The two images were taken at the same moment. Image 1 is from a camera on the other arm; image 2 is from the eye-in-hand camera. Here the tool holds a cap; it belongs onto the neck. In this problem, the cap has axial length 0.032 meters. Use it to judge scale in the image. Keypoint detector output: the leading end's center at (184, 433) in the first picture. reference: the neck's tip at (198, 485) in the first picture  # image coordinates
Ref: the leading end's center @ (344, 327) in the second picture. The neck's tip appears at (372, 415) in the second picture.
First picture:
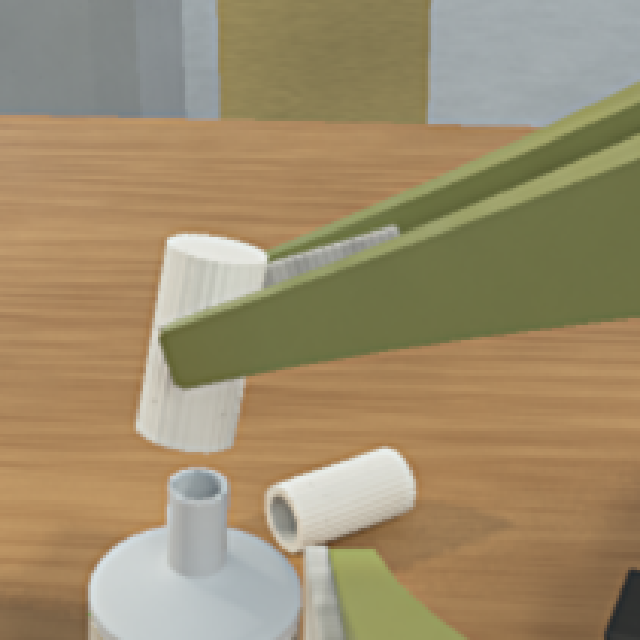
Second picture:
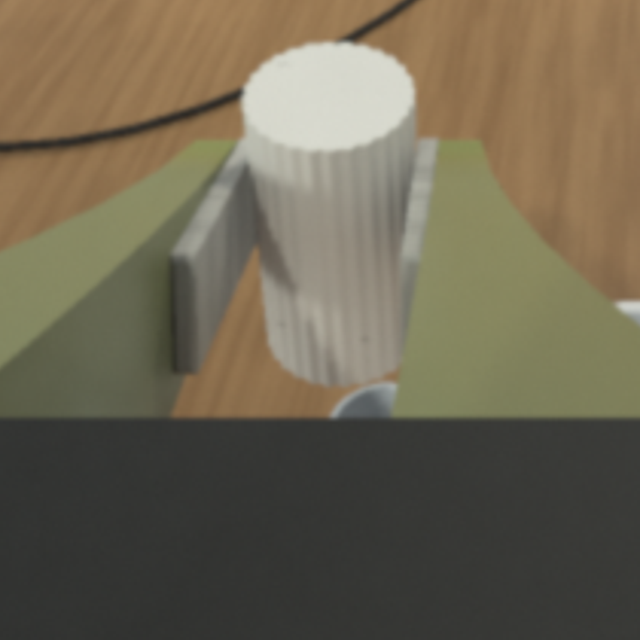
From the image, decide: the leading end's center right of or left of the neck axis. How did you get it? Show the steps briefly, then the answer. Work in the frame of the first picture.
Leading end at (184, 433), neck at (198, 485)
Gap along the axis ≈ 10.4 mm
Pushed straight on, it lands at (183, 485)
Its miss has a component of 14.6 px left
Scale that way ≈ 5.96 px/mm
Offset = 14.6 / 5.96 = 2.4 mm
Answer: left
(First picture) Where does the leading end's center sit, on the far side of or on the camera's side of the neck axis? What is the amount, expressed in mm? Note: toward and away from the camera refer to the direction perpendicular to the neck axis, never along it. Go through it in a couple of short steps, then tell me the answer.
The first picture: leading end at (184, 433), neck at (198, 485)
The second picture: leading end at (344, 327), neck at (372, 415)
Let g be the gap along the axis, d the offset away from the first picture's camera, and s the offset to the right in the first picture
s ≈ -2.4 mm
In the first picture it looks 8.4 mm out along the axis: 0.81 g + 0.58 d = 8.4
In the second picture it looks 0.5 mm across the axis (right is positive): 0.97 d - 0.25 s = 0.5
Solving: g = 10.4 mm, d = -0.1 mm
Answer: camera's side, 0.1 mm
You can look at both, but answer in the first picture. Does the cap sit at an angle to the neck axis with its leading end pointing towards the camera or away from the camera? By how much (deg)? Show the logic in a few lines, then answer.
If it were straight, the cap would be seen about 56° from end-on
It's seen about 70° from end-on
Its back end leans 70 - 56 = 14° away from the camera, so its leading end points towards the camera
Answer: towards, 14°
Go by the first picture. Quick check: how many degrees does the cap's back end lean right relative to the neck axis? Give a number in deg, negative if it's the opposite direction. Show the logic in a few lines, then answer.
Leading end at (184, 433)
30 mm back along its center line: (215, 259)
If it were straight, that would be at (187, 273)
The difference has a component of 27.6 px right
At about 6.35 px/mm, that's 27.6 / 6.35 = 4.3 mm
Its back end leans asin(4.3 / 30) = 8° that way, so its leading end points left
Answer: 8
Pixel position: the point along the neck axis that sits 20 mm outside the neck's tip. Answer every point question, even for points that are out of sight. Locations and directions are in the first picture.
(200, 384)
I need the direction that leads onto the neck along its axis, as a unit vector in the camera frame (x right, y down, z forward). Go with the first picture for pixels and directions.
[-0.03, 0.84, 0.54]
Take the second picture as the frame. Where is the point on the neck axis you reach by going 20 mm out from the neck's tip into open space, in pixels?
(317, 270)
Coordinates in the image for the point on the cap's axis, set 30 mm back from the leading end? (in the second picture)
(329, 108)
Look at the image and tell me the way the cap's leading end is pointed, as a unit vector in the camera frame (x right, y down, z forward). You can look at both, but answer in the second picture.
[0.00, 0.81, 0.59]
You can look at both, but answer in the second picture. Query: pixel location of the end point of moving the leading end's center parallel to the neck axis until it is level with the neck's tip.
(372, 399)
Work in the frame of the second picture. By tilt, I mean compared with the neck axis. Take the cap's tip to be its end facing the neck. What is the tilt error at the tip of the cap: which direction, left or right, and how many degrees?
Left, 11°
